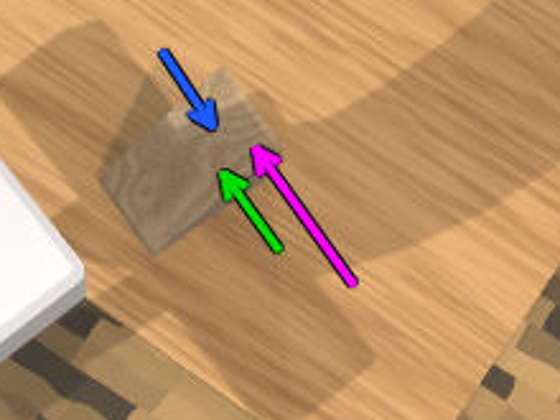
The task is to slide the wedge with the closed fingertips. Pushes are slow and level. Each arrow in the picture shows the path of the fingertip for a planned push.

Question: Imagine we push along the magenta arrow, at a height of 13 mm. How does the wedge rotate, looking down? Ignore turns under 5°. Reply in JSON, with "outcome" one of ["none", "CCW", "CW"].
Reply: {"outcome": "CCW"}
